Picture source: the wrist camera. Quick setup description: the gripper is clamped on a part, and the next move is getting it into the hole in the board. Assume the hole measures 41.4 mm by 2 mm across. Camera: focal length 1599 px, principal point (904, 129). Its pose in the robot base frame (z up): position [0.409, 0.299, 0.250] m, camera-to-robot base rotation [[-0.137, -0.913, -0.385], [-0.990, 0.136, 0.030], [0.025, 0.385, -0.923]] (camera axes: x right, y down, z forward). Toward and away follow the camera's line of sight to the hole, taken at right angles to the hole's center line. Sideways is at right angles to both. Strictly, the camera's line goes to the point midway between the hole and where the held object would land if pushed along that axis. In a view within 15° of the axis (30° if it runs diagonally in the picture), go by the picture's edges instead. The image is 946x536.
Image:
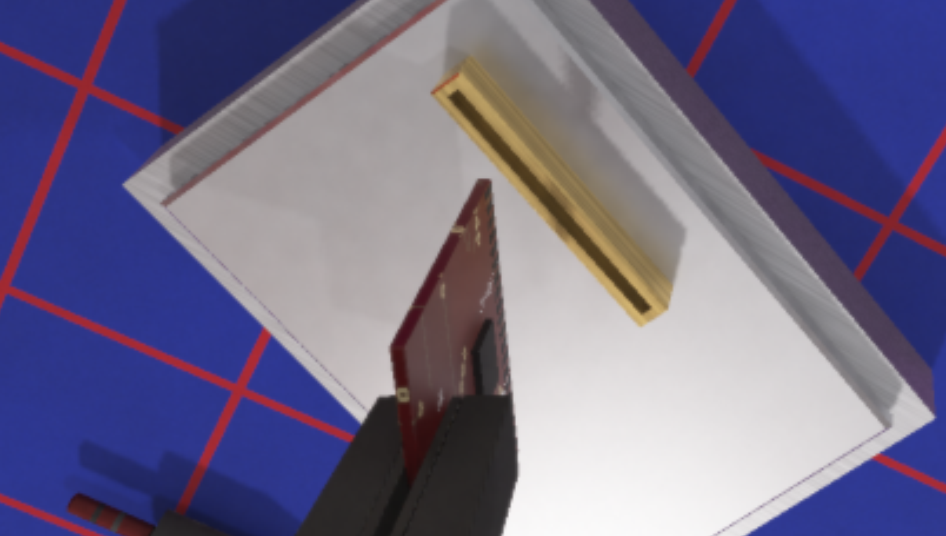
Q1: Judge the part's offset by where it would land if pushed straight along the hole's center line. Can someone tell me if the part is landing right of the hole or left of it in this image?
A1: It's landing left of it.

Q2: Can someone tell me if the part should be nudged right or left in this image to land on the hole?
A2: It should be nudged right.
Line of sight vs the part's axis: 32 degrees

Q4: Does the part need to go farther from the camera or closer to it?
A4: Closer to the camera, by 10 mm.

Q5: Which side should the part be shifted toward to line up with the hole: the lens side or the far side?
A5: the lens side

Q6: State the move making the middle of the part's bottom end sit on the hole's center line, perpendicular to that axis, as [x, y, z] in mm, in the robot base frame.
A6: [8.2, -6.1, 0.0]
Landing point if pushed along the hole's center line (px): (523, 263)

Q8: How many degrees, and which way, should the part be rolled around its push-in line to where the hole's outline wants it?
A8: 36° counterclockwise.

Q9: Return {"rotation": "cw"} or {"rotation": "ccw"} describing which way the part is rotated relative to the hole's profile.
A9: {"rotation": "cw"}
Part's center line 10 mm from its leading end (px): (483, 359)

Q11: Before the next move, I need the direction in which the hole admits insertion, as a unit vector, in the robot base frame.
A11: [0.00, 0.00, -1.00]
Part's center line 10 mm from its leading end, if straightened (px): (482, 359)

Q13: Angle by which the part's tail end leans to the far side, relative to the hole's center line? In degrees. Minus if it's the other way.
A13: 0
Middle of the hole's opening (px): (552, 205)

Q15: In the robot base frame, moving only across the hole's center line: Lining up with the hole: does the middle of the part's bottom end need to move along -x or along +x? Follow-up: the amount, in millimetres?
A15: 8 mm +x
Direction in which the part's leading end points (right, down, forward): [-0.03, -0.39, 0.92]
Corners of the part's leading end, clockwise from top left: (478, 178), (491, 178), (518, 450), (506, 450)

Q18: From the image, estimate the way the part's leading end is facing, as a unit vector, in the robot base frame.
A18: [0.00, 0.00, -1.00]
